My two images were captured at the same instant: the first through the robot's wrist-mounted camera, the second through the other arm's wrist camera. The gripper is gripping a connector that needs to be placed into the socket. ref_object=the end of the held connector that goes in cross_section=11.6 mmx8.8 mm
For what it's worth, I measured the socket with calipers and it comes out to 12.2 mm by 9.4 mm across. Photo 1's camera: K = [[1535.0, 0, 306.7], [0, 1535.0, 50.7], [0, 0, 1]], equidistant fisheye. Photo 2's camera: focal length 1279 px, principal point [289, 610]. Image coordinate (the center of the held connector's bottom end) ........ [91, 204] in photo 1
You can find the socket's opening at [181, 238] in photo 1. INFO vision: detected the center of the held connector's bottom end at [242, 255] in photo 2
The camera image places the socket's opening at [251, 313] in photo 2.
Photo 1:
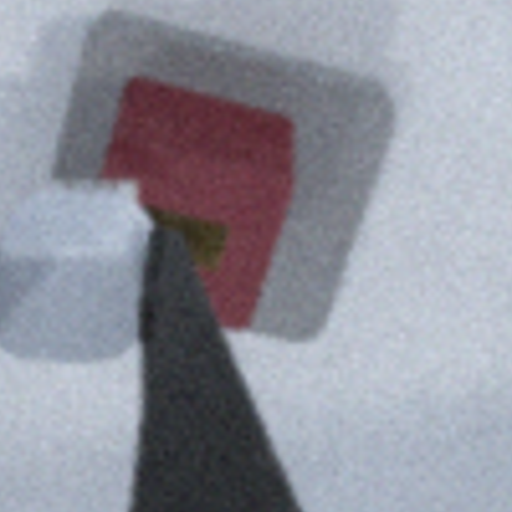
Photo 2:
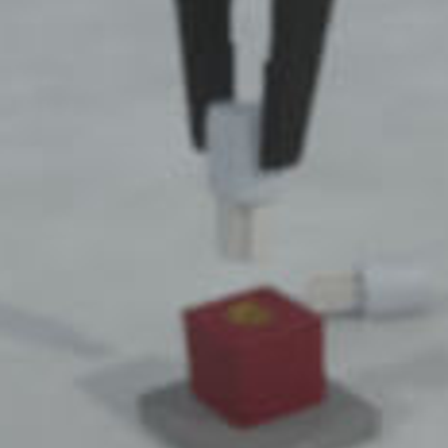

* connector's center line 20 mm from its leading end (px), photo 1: [75, 260]
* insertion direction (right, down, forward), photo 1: [-0.01, -0.35, 0.94]
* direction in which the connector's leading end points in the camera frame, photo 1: [-0.04, -0.24, 0.97]
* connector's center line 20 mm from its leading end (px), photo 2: [244, 170]
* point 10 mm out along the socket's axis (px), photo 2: [248, 272]
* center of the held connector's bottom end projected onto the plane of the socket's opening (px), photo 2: [244, 289]
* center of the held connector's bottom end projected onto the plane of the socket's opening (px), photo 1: [99, 176]

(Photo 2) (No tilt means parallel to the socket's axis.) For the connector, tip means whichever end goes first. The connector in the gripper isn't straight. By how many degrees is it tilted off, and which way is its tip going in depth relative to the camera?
4°, tip toward the camera

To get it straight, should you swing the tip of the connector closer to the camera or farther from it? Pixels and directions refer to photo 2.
farther

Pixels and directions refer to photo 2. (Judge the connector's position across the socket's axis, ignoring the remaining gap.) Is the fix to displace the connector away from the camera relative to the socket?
No

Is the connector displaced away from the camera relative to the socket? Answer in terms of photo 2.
Yes

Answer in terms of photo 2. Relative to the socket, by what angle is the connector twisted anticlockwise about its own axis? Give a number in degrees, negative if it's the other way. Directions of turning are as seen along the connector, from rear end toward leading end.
16

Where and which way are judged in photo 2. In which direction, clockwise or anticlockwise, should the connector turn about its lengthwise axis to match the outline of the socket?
clockwise
